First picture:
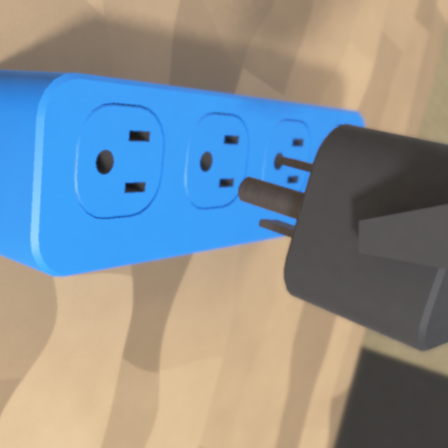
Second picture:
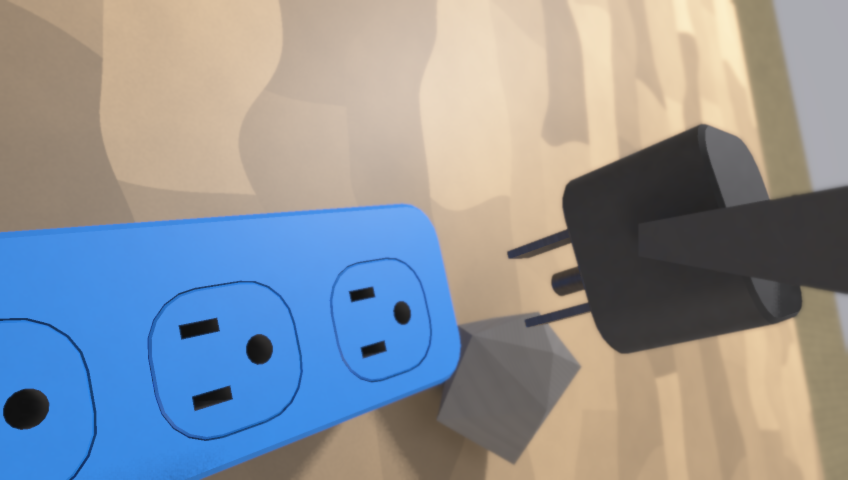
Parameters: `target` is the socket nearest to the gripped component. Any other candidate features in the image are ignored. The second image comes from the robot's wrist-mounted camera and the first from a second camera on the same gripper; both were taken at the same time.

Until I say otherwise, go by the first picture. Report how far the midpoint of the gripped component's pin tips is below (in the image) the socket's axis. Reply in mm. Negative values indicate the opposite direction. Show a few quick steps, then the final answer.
Tip at (261, 190), socket at (122, 162)
Gap along the axis ≈ 41.6 mm
Pushed straight in, it lands at (112, 163)
Its miss has a component of 2.8 px toward the bottom of the picture
Scale that way ≈ 4.19 px/mm
Offset = 2.8 / 4.19 = 0.7 mm
So: 0.7
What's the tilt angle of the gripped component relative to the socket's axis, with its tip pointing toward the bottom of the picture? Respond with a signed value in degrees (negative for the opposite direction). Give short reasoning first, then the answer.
Tip at (261, 190)
10 mm back along its center line: (306, 204)
If it were straight, that would be at (308, 198)
The difference has a component of 5.7 px toward the bottom of the picture
At about 5.53 px/mm, that's 5.7 / 5.53 = 1.0 mm
Its rear end leans asin(1.0 / 10) = 6° that way, so its tip points toward the top of the picture
So: -6
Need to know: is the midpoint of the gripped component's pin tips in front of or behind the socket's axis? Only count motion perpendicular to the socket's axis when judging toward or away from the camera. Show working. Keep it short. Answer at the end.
The first picture: tip at (261, 190), socket at (122, 162)
The second picture: tip at (540, 287), socket at (384, 317)
Let g be the gap along the axis, d the offset away from the first picture's camera, and s the offset downward in the first picture
s ≈ 0.7 mm
In the first picture it looks 27.2 mm out along the axis: 0.71 g + 0.7 d = 27.2
In the second picture it looks 30.1 mm out along the axis: 0.66 g - 0.75 d + 0.06 s = 30.1
Solving: g = 41.7 mm, d = -3.4 mm
So: in front
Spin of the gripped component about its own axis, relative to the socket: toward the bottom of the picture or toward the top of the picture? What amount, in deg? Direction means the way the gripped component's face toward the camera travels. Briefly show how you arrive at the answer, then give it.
Across its tip, its midline runs from (251, 225) to (271, 154)
Matched to the socket, that would run from (253, 225) to (269, 153)
So it's rolled about 5° toward the top of the picture
So: 5 deg up
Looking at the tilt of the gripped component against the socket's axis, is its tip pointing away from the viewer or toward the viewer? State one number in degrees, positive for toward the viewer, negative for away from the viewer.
-1
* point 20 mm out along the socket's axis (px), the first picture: (186, 173)
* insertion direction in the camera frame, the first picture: [-0.73, -0.21, 0.66]
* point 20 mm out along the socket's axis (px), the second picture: (446, 306)
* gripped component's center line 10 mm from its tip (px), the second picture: (585, 272)
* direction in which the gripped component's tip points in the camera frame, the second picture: [-0.69, 0.30, 0.65]
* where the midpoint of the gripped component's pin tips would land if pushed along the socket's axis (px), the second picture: (394, 313)
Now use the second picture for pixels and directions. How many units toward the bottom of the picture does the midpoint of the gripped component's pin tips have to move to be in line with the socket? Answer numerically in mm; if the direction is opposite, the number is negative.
0.4
